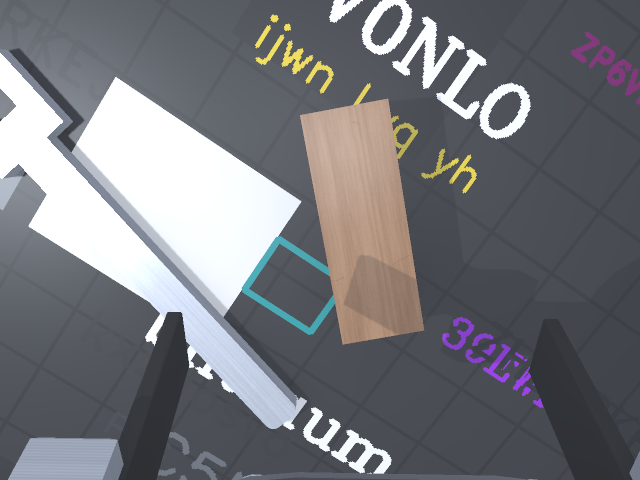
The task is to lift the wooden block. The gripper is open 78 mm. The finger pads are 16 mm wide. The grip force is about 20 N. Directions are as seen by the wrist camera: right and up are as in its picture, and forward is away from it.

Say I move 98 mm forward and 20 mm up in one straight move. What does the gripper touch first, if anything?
The table

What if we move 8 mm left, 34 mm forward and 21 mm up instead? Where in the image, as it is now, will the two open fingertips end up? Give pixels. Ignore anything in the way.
(186, 245) and (461, 250)

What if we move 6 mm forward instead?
(192, 333) and (524, 339)

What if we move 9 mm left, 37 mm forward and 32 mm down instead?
(185, 425) and (454, 430)
